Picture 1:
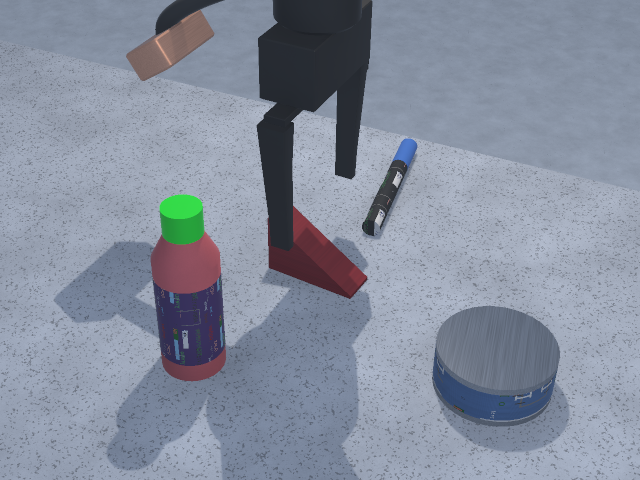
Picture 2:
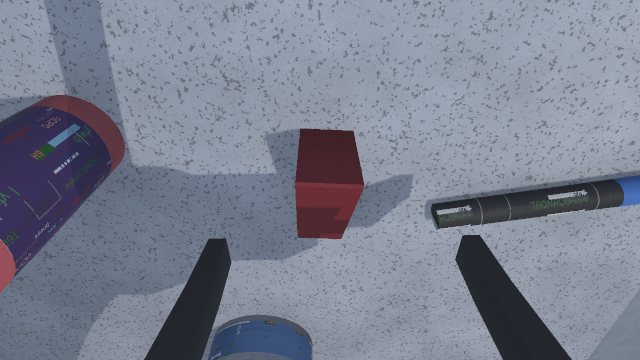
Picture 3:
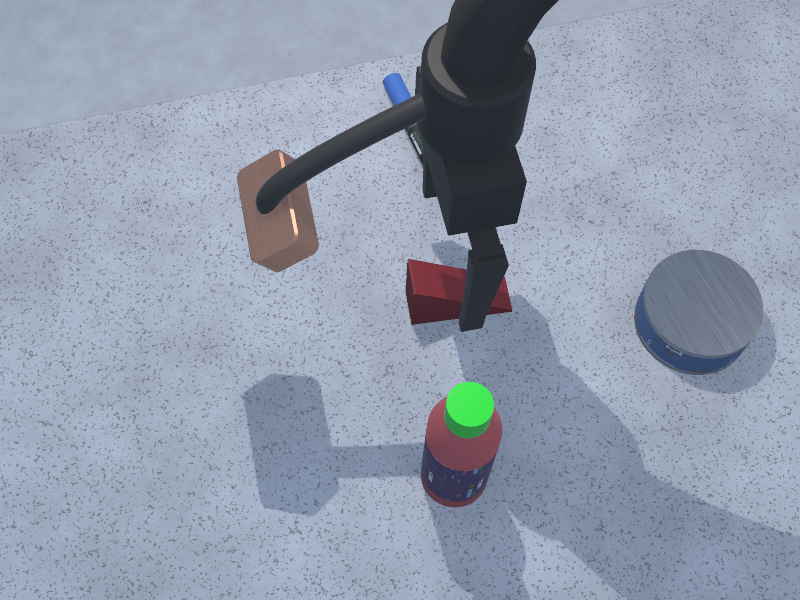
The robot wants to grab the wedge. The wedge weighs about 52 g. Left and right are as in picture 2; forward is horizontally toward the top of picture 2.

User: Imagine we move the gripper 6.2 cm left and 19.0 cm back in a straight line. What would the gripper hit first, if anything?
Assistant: Nothing
